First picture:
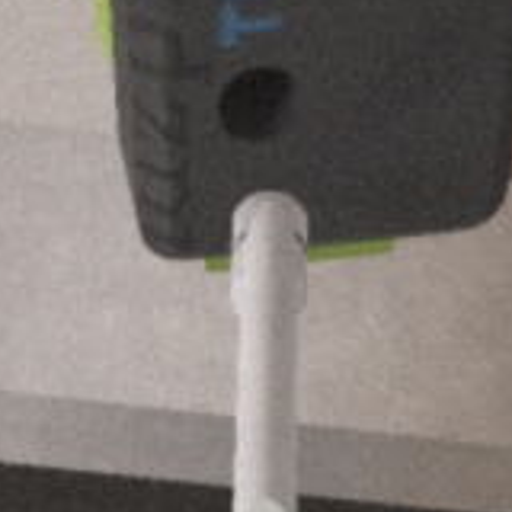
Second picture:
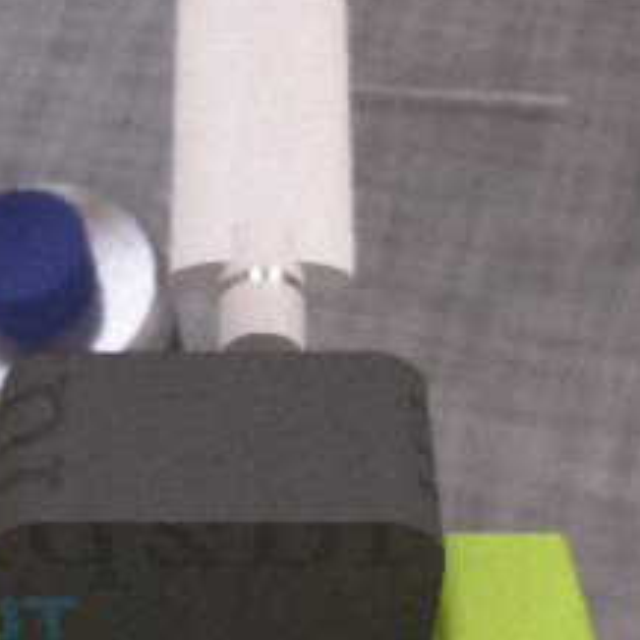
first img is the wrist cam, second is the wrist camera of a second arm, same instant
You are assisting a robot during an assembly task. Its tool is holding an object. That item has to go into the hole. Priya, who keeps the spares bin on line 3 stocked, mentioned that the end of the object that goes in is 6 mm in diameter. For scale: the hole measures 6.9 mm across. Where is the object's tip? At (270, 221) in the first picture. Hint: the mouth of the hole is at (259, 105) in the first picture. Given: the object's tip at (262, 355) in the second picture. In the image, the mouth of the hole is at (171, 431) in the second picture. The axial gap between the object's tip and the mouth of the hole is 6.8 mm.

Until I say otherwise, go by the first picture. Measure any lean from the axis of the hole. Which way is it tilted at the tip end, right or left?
right

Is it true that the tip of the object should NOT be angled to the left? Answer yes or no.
no

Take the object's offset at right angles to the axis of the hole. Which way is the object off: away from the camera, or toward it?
away

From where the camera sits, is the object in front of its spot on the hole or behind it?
behind
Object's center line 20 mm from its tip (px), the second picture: (261, 132)
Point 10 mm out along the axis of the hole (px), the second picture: (173, 327)
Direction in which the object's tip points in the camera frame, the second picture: [-0.01, 0.90, -0.43]
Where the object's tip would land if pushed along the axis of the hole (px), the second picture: (264, 428)
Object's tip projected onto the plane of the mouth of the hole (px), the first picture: (255, 172)
